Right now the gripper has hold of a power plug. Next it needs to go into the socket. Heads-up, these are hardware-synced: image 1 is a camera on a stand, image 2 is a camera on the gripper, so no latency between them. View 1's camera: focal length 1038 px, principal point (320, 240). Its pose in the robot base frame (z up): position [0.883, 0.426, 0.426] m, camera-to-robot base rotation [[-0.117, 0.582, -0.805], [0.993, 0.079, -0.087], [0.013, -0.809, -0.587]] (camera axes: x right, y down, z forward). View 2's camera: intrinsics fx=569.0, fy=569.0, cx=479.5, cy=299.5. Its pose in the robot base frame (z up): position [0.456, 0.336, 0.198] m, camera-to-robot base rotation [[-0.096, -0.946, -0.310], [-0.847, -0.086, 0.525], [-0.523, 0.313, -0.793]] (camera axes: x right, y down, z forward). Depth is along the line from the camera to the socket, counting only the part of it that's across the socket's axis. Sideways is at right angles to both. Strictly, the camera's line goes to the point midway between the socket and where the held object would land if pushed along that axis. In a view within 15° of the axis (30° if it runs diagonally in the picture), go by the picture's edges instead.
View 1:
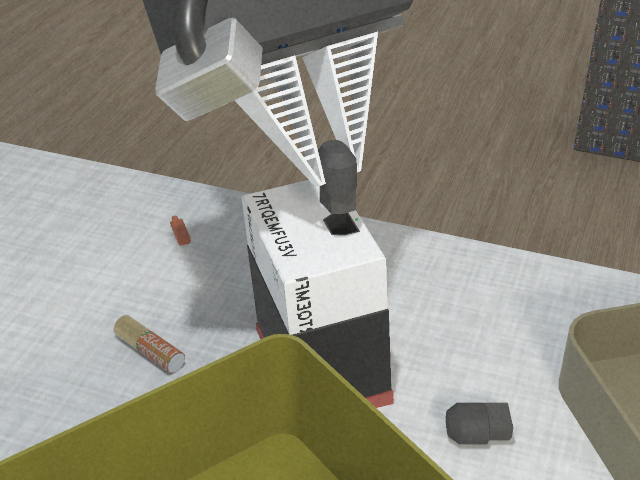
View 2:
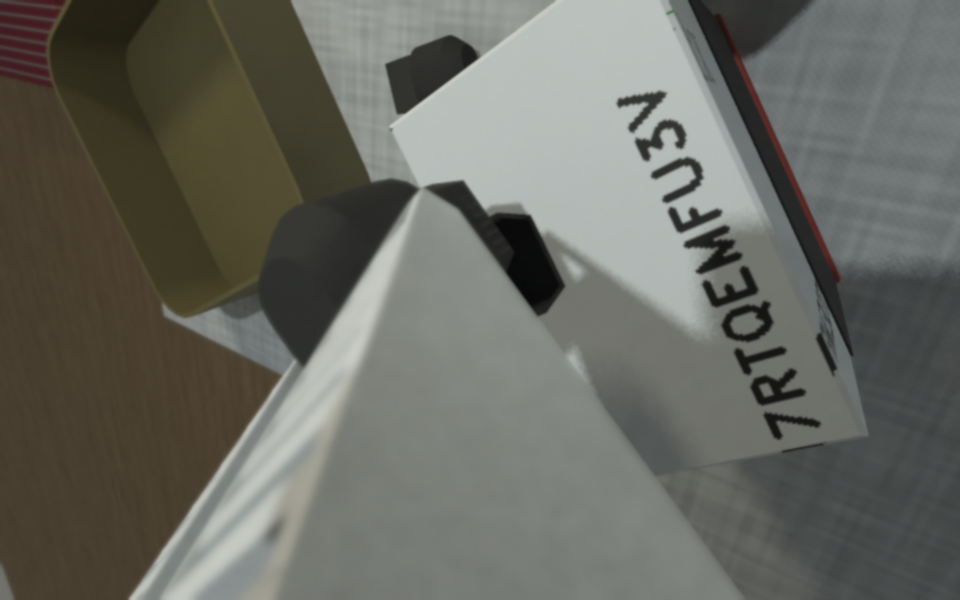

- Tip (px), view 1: (336, 205)
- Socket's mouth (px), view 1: (340, 223)
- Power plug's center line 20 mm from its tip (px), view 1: (335, 171)
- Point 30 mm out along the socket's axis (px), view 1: (337, 177)
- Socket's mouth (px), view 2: (515, 266)
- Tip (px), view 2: (462, 237)
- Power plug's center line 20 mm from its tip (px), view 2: (385, 279)
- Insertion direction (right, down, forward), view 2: [0.46, -0.29, 0.84]
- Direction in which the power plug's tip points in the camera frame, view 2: [0.48, -0.36, 0.80]
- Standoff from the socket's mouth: 19.0 mm
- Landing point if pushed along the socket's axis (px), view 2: (512, 217)
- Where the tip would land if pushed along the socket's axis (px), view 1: (338, 234)
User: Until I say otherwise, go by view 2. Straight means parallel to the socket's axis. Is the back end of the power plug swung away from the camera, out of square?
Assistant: Yes
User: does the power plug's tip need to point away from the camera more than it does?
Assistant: yes
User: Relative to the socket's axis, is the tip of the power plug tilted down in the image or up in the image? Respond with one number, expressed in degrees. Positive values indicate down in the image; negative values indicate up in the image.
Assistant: -3
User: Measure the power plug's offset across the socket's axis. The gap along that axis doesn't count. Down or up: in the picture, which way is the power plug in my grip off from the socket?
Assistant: up
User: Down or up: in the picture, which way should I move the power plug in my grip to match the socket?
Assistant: down
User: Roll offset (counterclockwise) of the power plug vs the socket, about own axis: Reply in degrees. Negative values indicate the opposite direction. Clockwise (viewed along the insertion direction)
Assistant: 9
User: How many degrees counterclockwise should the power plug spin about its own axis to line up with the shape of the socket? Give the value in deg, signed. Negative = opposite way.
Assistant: -9
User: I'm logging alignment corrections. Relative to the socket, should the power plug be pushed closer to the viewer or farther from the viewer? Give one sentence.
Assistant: It should be pushed farther from the viewer.
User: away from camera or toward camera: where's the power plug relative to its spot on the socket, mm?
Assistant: toward camera, 3.8 mm
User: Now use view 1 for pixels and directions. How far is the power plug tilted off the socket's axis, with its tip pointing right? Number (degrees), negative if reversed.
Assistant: -2
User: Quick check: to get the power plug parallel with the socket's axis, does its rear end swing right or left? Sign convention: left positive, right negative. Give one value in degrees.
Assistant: 2
